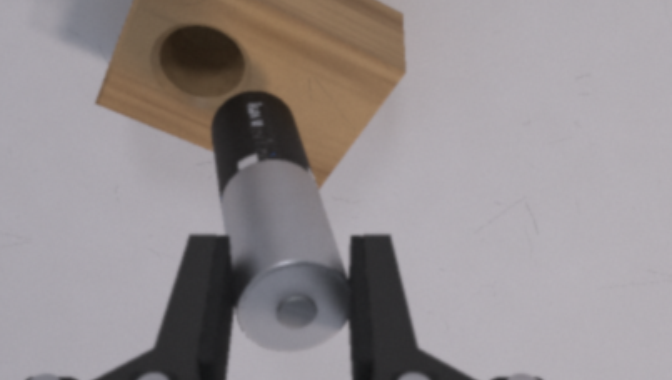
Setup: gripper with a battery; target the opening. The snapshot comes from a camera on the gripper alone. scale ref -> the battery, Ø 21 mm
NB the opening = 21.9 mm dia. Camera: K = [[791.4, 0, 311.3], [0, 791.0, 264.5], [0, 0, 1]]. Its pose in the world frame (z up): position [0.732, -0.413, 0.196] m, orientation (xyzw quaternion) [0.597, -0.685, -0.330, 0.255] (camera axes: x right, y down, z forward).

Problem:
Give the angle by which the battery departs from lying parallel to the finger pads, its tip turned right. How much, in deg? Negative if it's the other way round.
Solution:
-10

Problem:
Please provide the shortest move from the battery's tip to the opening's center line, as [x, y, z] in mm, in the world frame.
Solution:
[8.7, 13.2, 0.0]

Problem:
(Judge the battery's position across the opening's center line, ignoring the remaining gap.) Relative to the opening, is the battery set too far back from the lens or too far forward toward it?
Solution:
Too far back from the lens, 3 mm.

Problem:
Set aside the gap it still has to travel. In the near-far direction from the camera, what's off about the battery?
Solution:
It's too far from the camera.

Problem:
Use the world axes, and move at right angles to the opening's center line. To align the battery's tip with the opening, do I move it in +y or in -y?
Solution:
+y

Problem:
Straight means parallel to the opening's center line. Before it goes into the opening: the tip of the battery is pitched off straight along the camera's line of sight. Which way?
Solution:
Away from the lens

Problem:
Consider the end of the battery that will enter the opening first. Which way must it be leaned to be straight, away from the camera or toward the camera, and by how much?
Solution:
Toward the camera, 15°

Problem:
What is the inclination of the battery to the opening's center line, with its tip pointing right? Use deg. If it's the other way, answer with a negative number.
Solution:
-9

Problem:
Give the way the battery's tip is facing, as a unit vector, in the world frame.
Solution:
[-0.18, 0.24, -0.95]

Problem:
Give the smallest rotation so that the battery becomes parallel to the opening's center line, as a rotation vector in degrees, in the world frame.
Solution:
[-14, -10, 0]
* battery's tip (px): (253, 129)
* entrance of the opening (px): (201, 67)
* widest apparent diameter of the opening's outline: 88 px
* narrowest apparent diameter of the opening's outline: 70 px
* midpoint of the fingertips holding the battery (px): (290, 269)
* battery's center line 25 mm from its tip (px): (265, 180)
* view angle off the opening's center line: 37°
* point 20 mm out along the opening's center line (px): (189, 117)
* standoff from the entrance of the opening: 16 mm
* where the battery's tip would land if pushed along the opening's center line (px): (259, 90)
